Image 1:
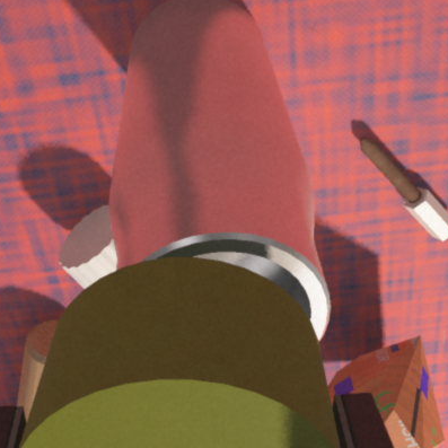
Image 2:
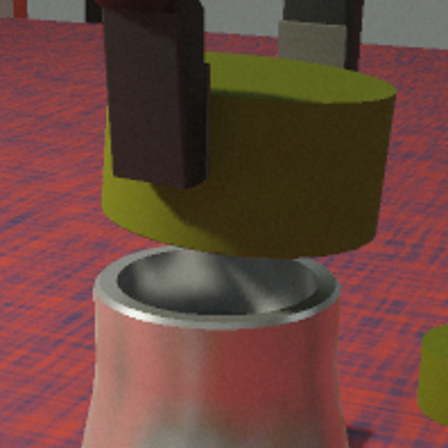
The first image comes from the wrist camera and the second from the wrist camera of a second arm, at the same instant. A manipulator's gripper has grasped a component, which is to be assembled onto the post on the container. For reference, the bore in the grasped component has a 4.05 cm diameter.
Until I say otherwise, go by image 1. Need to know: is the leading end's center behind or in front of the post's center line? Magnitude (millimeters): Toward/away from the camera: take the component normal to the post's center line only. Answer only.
0 mm

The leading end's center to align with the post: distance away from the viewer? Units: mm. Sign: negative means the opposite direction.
0

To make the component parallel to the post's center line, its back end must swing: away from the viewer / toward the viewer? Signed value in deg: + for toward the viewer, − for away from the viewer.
-3

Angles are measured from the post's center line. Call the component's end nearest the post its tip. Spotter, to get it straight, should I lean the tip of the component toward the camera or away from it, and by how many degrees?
Toward the camera, 3°

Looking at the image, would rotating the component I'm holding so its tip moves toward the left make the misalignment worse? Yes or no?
No

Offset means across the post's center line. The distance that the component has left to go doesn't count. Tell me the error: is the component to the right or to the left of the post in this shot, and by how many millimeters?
To the left, 6 millimeters

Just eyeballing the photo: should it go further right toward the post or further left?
It should go further right.
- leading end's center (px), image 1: (185,363)
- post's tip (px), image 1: (221,321)
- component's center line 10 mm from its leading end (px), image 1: (183,416)
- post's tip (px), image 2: (217,278)
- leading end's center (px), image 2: (239,216)
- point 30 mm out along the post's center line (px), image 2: (220,88)
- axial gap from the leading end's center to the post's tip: 9 mm
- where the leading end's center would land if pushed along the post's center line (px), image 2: (238,267)
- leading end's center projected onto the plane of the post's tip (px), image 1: (184,322)
